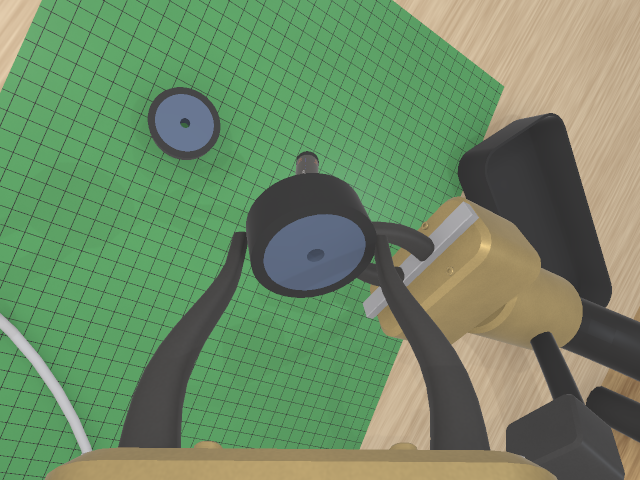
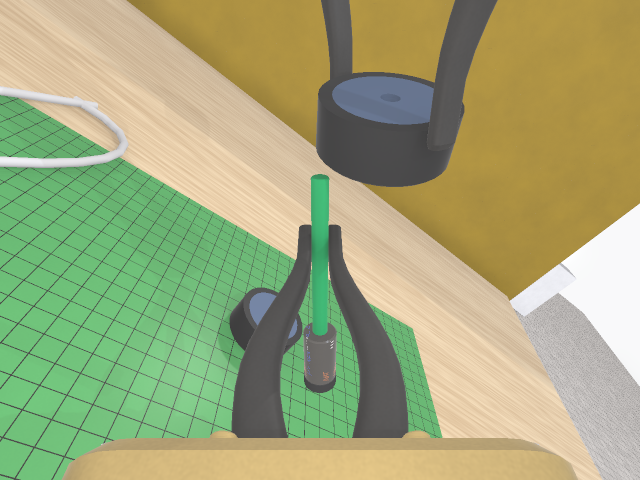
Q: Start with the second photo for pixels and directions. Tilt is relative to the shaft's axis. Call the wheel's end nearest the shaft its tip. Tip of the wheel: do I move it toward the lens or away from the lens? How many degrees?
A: Toward the lens, 13°

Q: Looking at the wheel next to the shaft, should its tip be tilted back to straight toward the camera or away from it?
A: Its tip should be tilted back toward the camera.

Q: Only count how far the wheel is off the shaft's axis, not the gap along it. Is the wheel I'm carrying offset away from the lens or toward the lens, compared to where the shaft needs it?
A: It's offset away from the lens.

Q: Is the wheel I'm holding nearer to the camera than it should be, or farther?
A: It's farther than it should be.

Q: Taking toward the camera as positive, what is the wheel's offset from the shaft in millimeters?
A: -13.1 mm

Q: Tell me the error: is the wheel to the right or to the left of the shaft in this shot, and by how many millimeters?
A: To the right, 20.1 millimeters

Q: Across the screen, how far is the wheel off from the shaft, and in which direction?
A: 20.1 mm to the right

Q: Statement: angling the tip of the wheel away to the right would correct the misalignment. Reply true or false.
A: true
